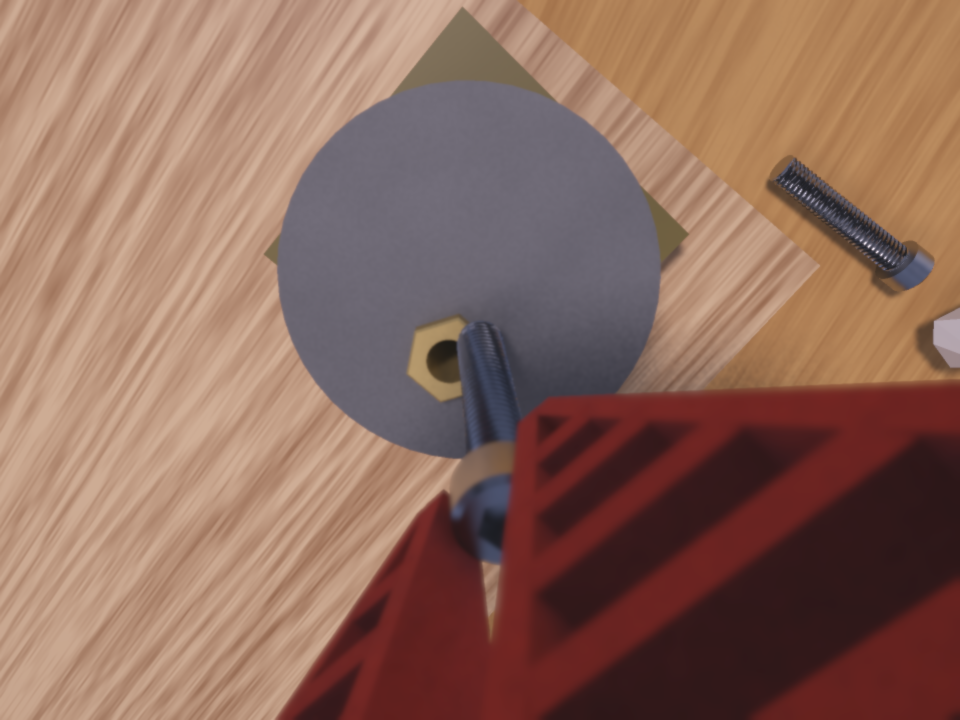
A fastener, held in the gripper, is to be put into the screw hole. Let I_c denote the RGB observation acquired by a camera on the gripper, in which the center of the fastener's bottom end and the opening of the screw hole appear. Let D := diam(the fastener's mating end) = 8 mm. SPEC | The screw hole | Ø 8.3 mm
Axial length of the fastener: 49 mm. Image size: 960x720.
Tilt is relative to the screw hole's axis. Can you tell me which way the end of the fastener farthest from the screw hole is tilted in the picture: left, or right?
Right

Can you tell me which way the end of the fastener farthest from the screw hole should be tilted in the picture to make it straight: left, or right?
Left

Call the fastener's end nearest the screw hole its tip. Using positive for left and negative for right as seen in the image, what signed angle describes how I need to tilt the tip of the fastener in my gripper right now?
-5°

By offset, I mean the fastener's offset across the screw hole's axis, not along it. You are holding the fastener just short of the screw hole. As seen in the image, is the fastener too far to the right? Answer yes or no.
Yes

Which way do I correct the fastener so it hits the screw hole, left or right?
left

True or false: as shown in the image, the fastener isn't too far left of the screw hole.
True

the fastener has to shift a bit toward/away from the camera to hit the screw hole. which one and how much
away, 5.5 mm

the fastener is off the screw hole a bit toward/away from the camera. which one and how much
toward, 5.5 mm

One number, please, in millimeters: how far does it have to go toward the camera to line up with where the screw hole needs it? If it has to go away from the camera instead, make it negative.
-5.5 mm

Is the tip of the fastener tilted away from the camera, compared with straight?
No

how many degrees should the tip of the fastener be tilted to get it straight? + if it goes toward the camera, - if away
-7°
